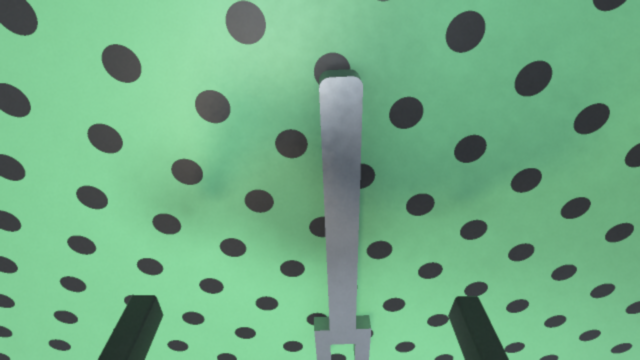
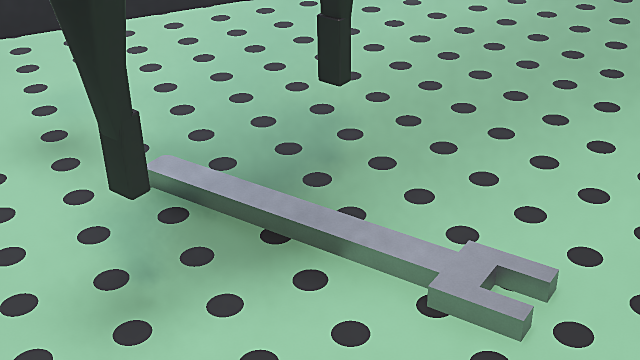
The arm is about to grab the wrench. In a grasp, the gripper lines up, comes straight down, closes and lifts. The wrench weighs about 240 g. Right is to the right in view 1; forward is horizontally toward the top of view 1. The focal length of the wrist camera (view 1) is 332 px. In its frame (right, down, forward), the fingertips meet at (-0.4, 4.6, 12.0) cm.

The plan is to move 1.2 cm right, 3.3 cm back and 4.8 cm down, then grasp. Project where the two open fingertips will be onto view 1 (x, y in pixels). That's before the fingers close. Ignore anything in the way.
(233, 265) and (429, 266)

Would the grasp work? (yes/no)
yes
